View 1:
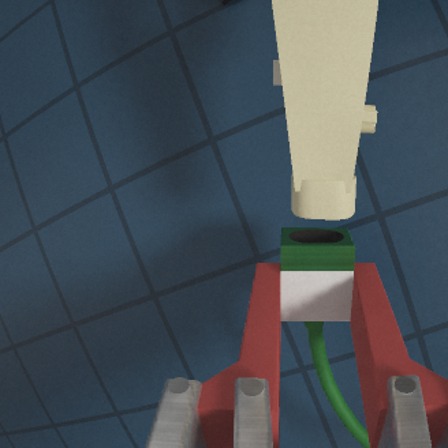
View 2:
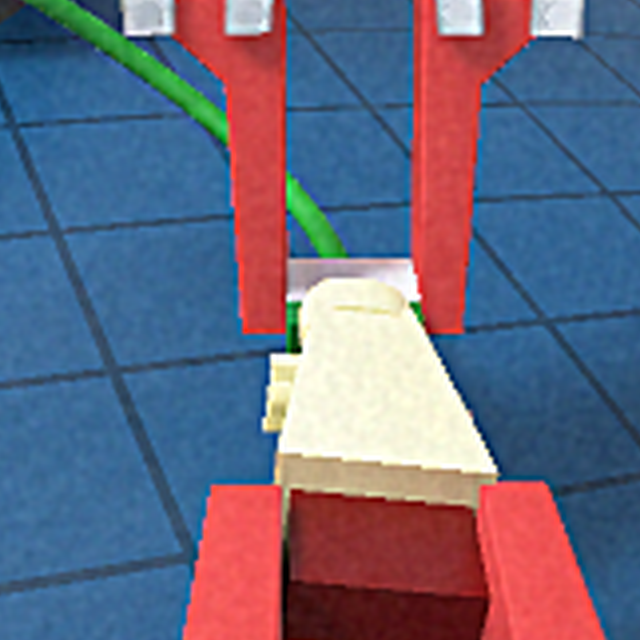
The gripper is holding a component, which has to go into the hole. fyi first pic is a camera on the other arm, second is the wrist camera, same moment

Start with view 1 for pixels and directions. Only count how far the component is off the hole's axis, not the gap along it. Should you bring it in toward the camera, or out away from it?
Out away from it

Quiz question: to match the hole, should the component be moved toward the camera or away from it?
Away from it

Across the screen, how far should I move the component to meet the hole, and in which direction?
2 mm to the left

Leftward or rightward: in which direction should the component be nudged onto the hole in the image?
Leftward
